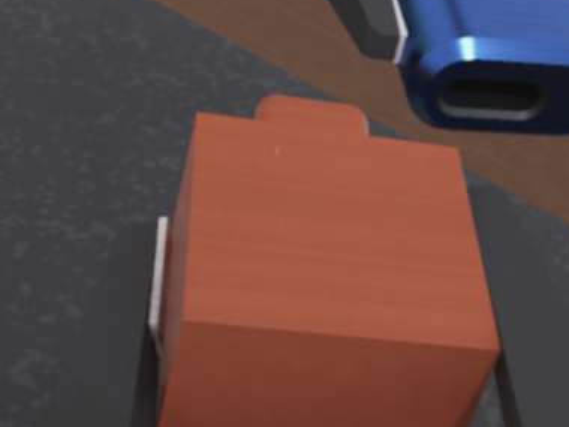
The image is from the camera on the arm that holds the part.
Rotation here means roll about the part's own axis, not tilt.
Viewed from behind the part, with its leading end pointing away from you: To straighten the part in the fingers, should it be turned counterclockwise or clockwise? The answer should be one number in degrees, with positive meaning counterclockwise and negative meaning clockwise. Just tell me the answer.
17
